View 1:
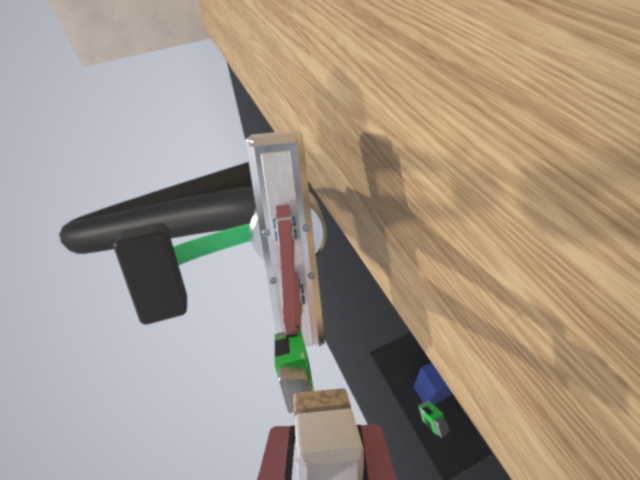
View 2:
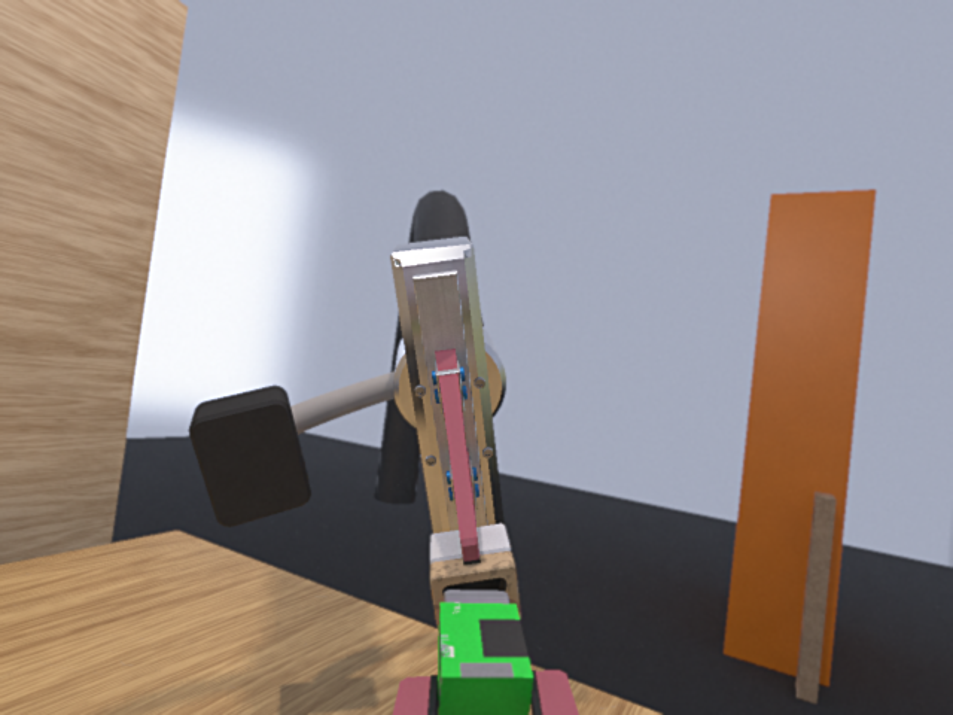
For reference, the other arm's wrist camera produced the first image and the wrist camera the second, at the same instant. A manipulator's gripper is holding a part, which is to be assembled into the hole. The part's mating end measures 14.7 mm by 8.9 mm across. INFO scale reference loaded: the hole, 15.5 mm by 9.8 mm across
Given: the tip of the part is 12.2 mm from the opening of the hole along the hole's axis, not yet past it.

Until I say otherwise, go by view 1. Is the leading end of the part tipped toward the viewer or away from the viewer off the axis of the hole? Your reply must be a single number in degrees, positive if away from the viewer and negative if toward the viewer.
0
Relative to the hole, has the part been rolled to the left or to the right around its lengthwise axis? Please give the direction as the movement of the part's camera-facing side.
left
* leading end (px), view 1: (296, 393)
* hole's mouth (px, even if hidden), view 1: (320, 419)
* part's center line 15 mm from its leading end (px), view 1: (293, 367)
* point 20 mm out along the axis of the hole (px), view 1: (313, 378)
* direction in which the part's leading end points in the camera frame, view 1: [0.12, 0.27, -0.96]
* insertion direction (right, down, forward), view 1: [0.12, 0.27, -0.96]
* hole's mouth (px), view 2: (476, 600)
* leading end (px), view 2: (474, 607)
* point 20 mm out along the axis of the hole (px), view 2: (483, 656)
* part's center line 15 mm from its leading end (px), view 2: (479, 653)
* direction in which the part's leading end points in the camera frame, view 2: [-0.07, -0.19, 0.98]
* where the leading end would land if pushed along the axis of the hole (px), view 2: (471, 576)
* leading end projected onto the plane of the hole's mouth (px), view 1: (298, 420)
